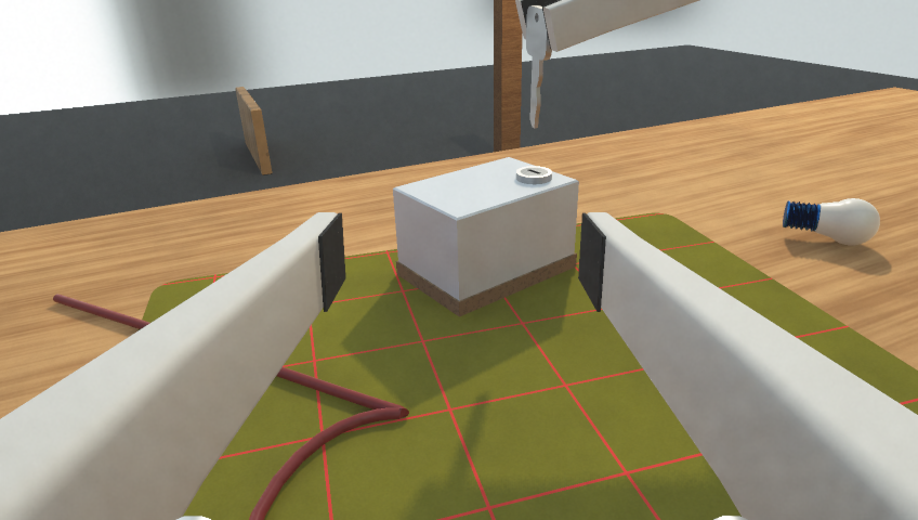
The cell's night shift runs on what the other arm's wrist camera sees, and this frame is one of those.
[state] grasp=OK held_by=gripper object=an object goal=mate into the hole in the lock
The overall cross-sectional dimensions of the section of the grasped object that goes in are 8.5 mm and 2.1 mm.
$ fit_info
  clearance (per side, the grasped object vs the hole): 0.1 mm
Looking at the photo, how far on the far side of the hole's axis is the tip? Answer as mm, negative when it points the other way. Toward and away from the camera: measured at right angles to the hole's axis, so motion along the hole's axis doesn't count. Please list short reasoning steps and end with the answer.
Tip at (535, 127), hole at (534, 171)
Gap along the axis ≈ 24.8 mm
Pushed straight in, it lands at (533, 174)
Its miss has a component of 3.2 px nearer to the camera
Scale that way ≈ 0.62 px/mm
Offset = 3.2 / 0.62 = 5.2 mm
Answer: -5.2
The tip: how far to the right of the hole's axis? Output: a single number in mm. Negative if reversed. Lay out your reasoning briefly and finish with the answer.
Tip at (535, 127), hole at (534, 171)
Gap along the axis ≈ 24.8 mm
Pushed straight in, it lands at (533, 174)
Its miss has a component of 0.3 px to the left
Scale that way ≈ 1.93 px/mm
Offset = 0.3 / 1.93 = 0.2 mm
Answer: -0.2
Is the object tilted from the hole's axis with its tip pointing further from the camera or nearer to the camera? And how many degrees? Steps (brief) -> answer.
If it were straight, the object would be seen about 76° from end-on
It's seen about 72° from end-on
Its tail end leans 76 - 72 = 4° nearer to the camera, so its tip points further from the camera
Answer: 4° further
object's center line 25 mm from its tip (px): (537, 76)
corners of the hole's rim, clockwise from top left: (526, 170), (529, 169), (541, 173), (538, 174)
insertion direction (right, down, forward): [0.02, 0.90, 0.45]
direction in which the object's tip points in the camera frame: [0.02, 0.87, 0.49]
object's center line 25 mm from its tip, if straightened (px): (536, 75)
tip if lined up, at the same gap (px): (535, 124)
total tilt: 3°
